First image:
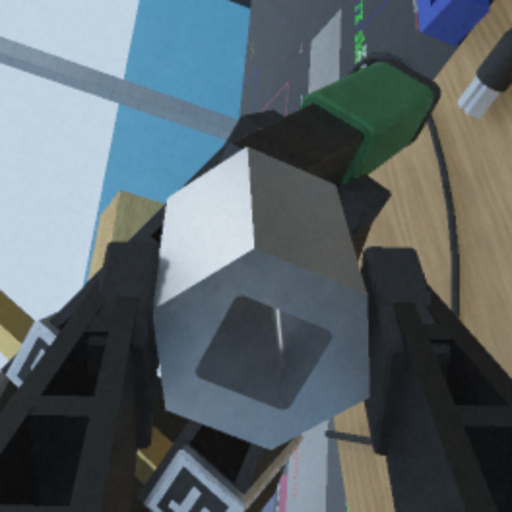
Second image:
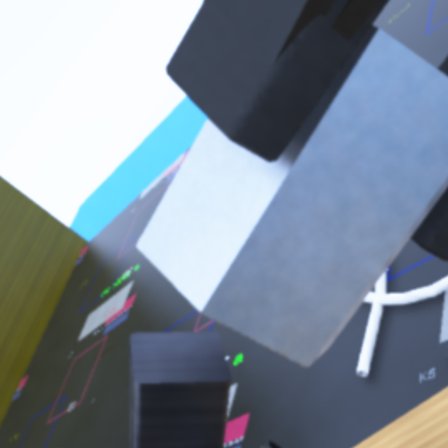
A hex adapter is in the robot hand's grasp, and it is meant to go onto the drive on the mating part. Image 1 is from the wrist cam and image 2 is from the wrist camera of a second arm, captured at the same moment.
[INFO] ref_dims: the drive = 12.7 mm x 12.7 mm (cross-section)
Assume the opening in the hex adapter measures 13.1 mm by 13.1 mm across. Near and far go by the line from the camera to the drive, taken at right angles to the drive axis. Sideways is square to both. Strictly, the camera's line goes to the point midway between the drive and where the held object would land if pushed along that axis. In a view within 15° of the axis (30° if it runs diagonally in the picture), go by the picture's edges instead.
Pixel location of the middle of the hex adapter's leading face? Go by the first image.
(254,233)

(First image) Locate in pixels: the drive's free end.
(245,192)

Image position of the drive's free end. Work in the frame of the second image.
(178,356)

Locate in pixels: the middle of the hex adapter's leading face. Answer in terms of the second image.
(235,301)

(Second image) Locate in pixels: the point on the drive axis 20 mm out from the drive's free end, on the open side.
(186,213)

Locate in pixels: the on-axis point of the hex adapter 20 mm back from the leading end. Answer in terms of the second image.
(328,158)

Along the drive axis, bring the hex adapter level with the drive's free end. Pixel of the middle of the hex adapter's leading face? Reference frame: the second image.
(229,356)

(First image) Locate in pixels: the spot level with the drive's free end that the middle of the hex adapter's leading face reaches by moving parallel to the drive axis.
(277,217)

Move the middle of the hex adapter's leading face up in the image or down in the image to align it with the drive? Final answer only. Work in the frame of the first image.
Up

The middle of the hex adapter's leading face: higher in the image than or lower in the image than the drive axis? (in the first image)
Lower

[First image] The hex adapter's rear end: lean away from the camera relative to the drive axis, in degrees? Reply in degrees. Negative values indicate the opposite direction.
-20

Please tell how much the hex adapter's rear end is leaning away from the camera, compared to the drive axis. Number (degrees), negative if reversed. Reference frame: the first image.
-20

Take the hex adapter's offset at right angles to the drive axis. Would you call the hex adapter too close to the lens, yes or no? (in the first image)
Yes

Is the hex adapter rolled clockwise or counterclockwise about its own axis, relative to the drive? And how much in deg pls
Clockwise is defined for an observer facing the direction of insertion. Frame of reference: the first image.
2 degrees clockwise

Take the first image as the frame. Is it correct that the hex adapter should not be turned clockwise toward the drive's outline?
Yes

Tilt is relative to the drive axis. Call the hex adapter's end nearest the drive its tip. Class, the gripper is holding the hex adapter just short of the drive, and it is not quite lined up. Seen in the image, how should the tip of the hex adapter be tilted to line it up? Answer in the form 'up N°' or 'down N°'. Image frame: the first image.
down 23°
